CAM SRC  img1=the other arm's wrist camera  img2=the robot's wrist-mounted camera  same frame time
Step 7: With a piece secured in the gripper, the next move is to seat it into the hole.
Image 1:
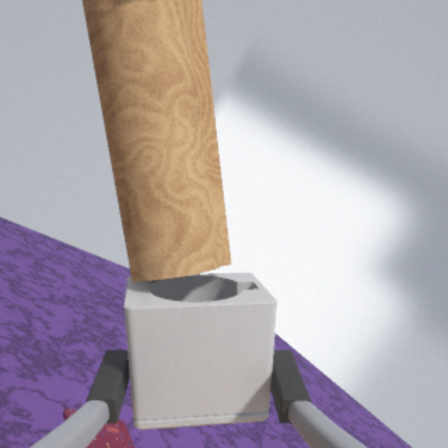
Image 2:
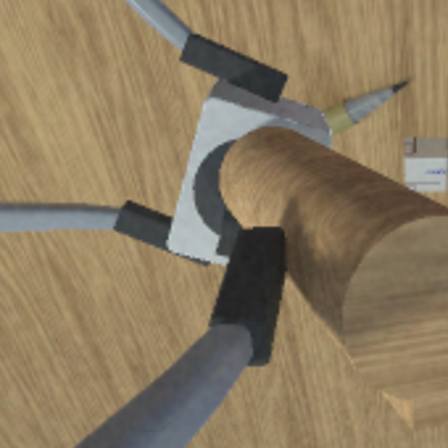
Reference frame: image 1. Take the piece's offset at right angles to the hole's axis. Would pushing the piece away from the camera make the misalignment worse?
Yes
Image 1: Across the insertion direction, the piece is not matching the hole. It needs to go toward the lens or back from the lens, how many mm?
Toward the lens, 4.4 mm.
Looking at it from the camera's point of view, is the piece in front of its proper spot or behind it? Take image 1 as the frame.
behind
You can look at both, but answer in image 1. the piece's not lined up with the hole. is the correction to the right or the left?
to the right
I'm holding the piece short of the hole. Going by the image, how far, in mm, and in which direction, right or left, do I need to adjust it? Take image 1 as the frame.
6.6 mm, right
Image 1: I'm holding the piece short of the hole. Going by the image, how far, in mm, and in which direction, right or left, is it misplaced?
6.6 mm, left
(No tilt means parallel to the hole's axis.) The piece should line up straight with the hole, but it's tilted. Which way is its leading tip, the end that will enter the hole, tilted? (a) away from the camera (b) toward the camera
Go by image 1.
b
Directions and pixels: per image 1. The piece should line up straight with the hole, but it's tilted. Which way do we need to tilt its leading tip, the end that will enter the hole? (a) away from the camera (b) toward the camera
a
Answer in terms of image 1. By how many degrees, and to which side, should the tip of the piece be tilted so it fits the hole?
7° to the left
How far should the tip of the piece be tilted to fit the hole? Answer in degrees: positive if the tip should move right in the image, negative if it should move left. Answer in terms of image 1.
-7°
